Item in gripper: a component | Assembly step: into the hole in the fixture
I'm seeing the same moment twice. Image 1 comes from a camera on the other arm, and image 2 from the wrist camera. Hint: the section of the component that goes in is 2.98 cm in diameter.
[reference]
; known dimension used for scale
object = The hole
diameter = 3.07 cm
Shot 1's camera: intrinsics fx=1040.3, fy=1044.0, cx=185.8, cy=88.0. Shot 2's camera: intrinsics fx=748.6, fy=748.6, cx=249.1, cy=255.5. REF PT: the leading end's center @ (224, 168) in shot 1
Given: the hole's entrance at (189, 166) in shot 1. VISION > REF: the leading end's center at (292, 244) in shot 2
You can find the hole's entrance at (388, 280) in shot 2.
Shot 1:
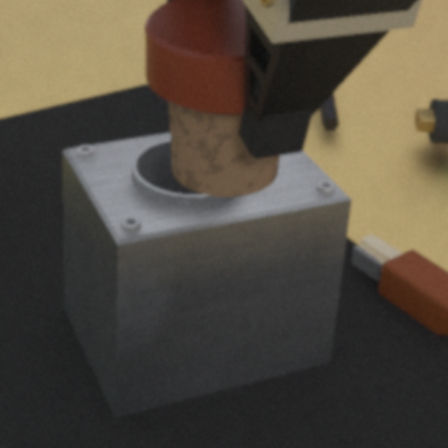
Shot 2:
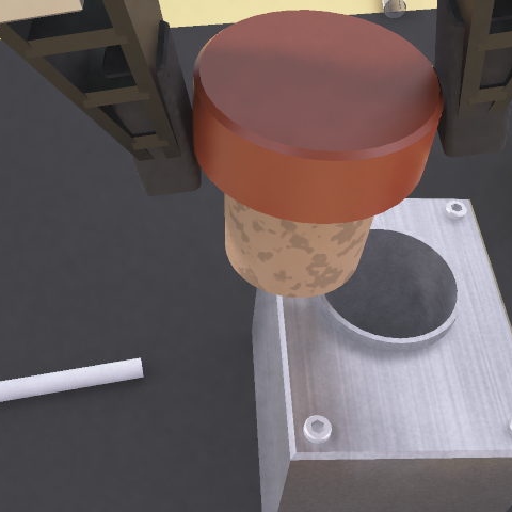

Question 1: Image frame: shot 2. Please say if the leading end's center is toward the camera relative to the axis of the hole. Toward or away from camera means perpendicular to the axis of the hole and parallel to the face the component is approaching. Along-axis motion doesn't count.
yes
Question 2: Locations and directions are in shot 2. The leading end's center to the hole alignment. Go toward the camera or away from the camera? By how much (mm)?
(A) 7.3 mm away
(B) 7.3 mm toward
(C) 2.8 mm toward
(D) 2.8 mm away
A
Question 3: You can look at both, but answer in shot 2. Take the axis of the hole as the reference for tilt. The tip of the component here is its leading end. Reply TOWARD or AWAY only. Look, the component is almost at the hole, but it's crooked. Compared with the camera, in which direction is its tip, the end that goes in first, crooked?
TOWARD
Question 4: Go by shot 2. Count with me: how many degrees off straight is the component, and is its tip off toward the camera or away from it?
2 degrees, toward the camera.
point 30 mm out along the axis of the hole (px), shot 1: (194, 71)
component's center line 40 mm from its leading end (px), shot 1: (229, 28)
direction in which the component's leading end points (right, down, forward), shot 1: [-0.01, 0.89, 0.45]
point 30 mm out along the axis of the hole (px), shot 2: (421, 183)
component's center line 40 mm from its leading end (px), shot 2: (318, 82)
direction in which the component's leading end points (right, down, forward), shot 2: [-0.06, 0.67, 0.74]
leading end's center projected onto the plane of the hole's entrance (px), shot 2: (286, 280)
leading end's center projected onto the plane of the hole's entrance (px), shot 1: (222, 207)
